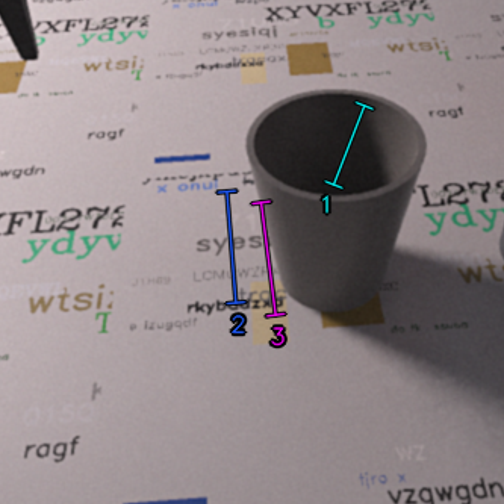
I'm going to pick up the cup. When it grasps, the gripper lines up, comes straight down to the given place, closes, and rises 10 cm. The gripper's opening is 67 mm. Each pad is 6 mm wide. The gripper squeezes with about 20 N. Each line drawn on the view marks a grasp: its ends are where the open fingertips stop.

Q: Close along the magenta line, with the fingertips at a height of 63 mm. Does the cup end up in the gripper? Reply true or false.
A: false
